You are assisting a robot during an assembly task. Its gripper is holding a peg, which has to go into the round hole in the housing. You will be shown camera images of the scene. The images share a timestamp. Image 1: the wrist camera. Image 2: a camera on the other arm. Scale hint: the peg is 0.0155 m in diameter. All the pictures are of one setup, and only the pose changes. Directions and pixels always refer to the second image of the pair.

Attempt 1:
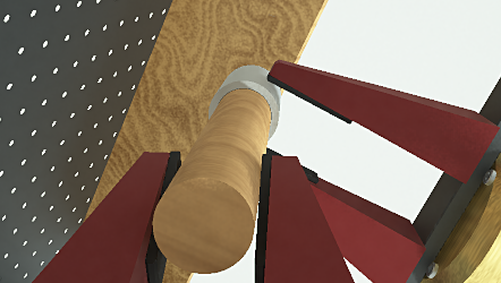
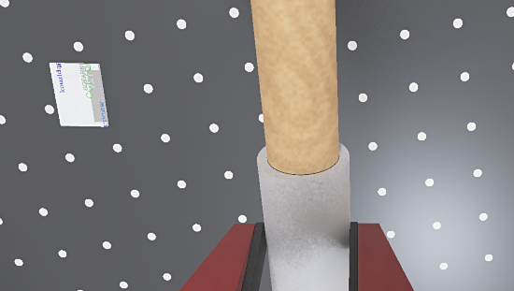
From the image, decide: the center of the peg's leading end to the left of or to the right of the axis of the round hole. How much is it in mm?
0.0 mm
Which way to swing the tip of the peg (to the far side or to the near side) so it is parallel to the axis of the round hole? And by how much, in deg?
0°
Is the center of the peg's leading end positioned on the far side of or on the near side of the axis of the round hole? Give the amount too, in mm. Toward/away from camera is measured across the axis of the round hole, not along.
0.0 mm
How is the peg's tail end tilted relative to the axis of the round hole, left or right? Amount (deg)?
0°

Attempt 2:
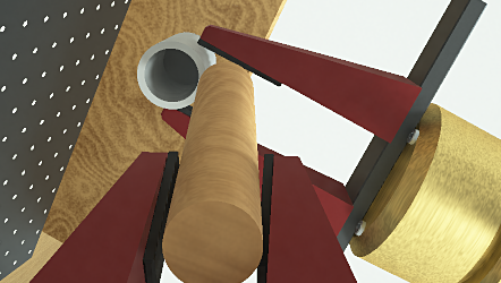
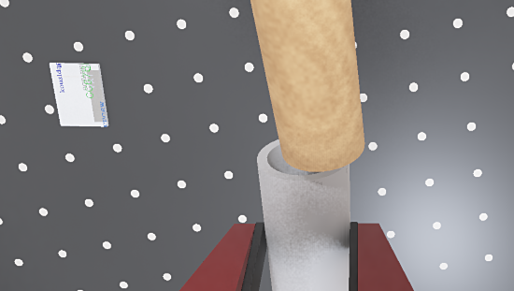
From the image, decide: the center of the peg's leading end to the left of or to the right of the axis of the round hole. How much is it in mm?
right, 4.1 mm
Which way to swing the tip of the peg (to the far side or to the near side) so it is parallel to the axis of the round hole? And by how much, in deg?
near side, 4°
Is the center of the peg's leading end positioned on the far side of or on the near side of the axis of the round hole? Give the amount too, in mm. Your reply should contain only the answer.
near side, 16.0 mm
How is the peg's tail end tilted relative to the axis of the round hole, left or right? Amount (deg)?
left, 5°

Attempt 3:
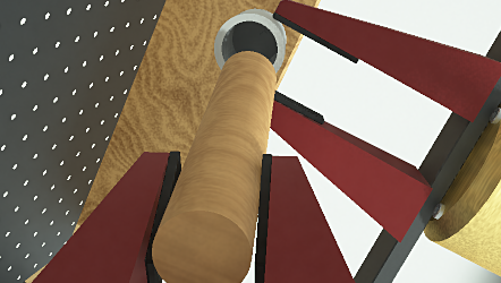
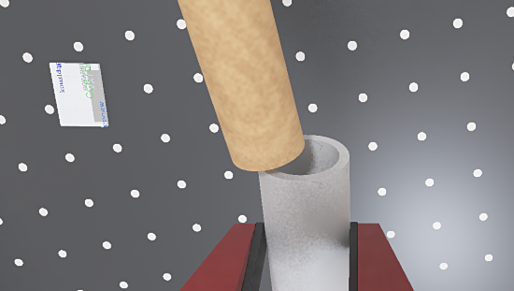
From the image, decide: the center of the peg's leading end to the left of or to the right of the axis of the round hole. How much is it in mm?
left, 7.3 mm
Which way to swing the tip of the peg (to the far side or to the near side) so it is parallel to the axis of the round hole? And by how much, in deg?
near side, 2°
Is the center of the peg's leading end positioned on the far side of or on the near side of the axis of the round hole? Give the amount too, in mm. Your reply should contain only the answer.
near side, 2.5 mm
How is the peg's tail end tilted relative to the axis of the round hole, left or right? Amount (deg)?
left, 9°

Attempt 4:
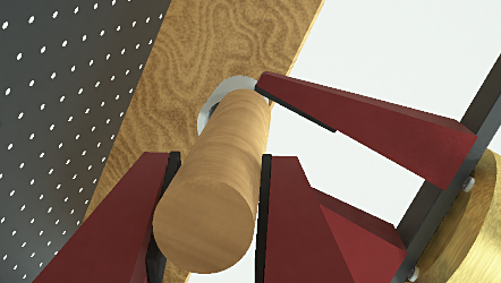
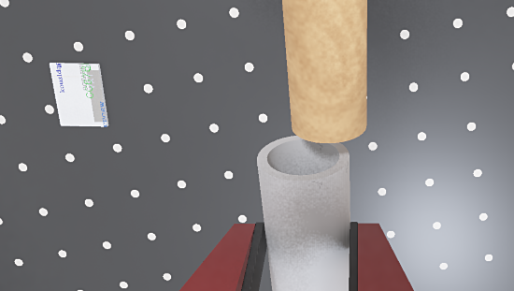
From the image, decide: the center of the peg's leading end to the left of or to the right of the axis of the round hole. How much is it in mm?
right, 5.8 mm
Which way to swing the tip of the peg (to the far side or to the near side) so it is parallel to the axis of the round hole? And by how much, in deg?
0°
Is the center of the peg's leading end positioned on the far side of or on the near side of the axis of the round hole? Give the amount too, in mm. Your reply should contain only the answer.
near side, 2.2 mm
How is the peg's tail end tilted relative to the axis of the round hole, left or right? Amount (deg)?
0°

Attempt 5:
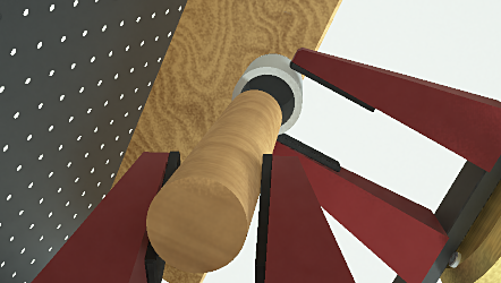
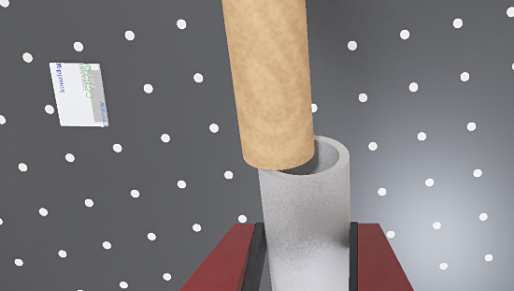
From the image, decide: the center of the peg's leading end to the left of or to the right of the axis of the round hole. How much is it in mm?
left, 5.2 mm
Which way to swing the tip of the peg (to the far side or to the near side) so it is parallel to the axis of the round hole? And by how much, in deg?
far side, 1°
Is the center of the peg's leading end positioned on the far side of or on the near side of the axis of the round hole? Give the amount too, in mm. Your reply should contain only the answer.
far side, 1.8 mm
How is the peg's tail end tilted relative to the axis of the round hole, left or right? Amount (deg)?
0°
